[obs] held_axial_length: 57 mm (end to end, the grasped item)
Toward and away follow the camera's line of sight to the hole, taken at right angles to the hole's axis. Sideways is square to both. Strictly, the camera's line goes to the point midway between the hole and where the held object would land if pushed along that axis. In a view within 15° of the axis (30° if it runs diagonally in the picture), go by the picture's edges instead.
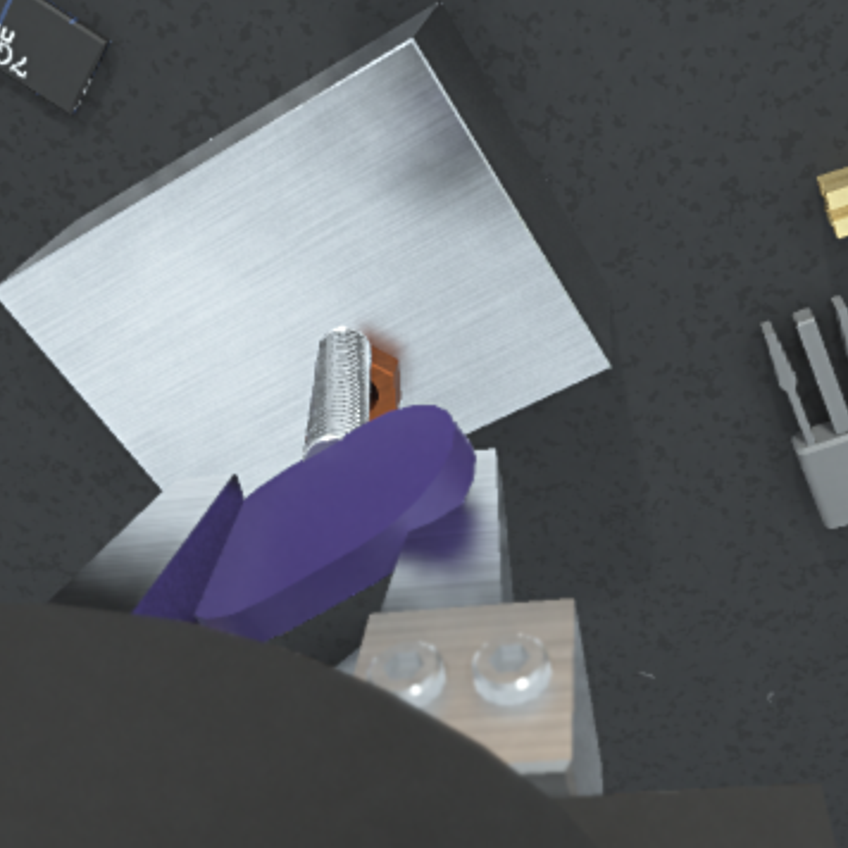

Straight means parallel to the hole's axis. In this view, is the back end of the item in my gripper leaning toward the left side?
No

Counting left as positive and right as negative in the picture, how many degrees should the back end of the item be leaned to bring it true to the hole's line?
8°

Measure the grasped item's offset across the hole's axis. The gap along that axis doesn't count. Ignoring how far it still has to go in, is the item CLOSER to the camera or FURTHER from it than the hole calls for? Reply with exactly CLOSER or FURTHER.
CLOSER

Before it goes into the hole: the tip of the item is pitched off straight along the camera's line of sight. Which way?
Away from the lens
